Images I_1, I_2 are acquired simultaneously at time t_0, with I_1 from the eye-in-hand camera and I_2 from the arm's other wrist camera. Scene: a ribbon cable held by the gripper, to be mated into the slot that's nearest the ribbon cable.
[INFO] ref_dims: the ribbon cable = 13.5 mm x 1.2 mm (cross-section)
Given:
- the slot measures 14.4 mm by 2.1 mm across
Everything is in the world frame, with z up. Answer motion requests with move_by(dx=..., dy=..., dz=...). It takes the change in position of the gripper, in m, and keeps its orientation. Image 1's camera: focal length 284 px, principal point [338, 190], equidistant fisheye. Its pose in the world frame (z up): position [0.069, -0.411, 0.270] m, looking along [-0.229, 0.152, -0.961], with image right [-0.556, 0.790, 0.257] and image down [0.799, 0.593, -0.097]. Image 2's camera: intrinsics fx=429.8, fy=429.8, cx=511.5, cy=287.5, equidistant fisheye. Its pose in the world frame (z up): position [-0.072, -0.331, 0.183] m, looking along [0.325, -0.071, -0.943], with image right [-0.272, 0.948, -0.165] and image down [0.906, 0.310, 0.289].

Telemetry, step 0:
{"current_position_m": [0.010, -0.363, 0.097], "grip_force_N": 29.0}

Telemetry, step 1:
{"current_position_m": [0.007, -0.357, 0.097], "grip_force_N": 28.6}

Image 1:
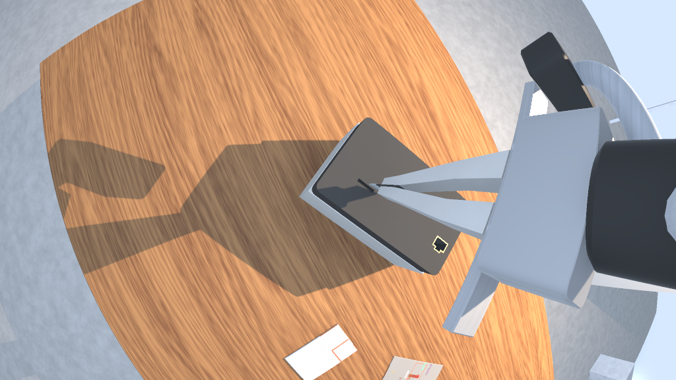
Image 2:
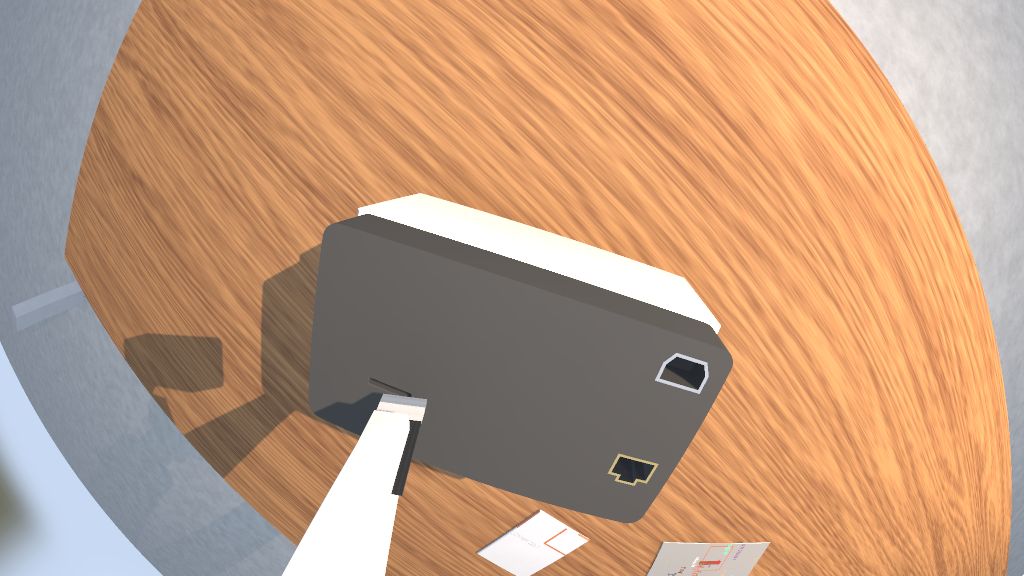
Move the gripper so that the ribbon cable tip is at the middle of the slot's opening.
move_by(dx=0.002, dy=-0.007, dz=-0.004)
